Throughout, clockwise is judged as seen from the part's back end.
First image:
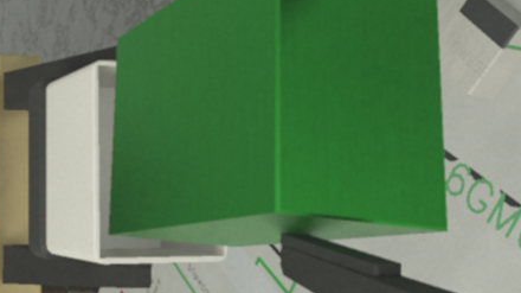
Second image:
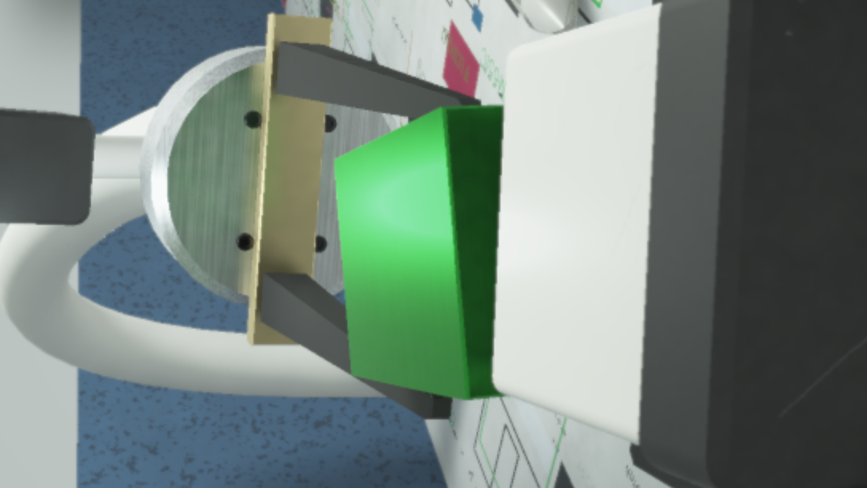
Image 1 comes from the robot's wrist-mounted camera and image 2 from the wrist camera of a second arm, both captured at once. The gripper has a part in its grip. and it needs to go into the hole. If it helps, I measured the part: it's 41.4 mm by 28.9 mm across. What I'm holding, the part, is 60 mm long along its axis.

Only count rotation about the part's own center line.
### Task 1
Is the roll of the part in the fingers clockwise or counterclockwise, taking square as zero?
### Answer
clockwise
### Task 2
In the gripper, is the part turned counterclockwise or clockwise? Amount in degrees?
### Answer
clockwise, 6 deg
